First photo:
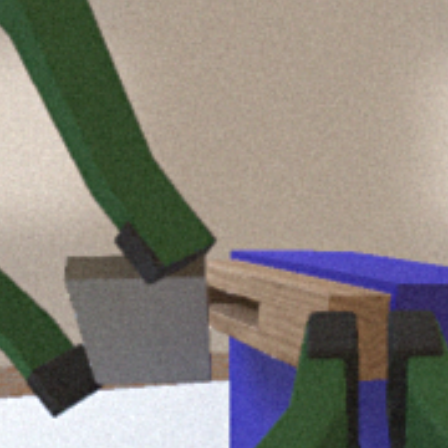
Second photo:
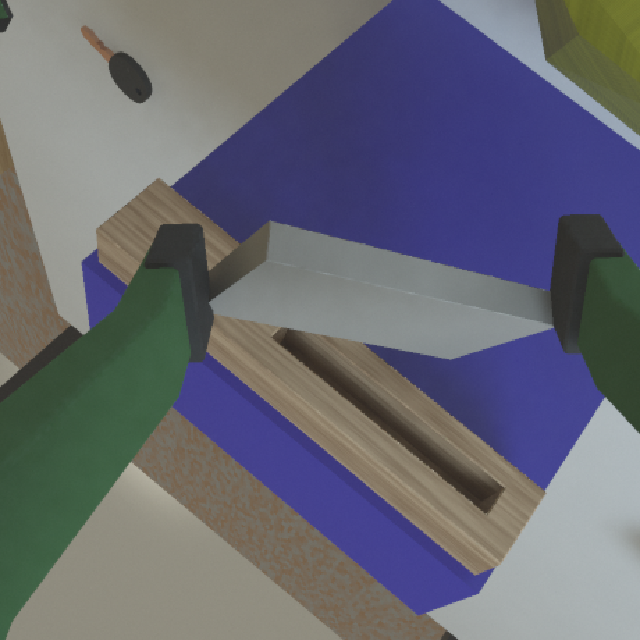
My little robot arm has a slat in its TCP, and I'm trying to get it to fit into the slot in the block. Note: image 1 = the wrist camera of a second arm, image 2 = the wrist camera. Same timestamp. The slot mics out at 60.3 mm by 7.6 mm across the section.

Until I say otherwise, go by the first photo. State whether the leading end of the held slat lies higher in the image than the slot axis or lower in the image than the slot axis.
lower

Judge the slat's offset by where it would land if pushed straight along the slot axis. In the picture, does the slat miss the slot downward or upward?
It misses downward in the picture.

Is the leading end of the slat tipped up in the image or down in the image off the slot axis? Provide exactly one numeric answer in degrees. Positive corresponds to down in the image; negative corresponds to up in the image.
1

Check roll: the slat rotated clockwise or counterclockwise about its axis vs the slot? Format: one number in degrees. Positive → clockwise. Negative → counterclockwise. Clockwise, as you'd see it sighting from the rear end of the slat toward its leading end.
-38

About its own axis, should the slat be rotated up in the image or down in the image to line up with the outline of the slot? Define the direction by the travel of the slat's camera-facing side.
down

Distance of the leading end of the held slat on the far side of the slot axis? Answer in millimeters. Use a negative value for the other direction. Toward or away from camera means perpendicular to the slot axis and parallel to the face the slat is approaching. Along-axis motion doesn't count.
-20.1

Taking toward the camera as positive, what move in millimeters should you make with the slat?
-20.1 mm

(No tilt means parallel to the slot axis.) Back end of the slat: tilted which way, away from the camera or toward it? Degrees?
Away from the camera, 18°

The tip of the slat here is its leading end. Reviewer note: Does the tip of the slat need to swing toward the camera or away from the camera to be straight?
The tip needs to swing 18° away from the camera.
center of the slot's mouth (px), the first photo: (224, 303)
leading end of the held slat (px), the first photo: (208, 324)
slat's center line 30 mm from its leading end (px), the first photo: (101, 326)
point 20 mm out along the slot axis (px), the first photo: (160, 305)
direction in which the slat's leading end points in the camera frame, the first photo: [0.99, -0.02, 0.11]
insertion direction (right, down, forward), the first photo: [0.91, -0.07, 0.41]
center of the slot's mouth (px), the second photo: (387, 411)
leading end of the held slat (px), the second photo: (333, 321)
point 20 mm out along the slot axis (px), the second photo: (413, 378)
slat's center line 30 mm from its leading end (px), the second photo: (408, 285)
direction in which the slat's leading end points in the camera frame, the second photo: [-0.47, 0.22, 0.86]
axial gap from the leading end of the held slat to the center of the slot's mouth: 11.3 mm
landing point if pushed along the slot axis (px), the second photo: (323, 342)
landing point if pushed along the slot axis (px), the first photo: (247, 322)

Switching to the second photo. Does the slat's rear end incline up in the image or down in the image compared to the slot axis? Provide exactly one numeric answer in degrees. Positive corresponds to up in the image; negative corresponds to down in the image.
-10

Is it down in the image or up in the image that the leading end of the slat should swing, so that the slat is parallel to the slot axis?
down
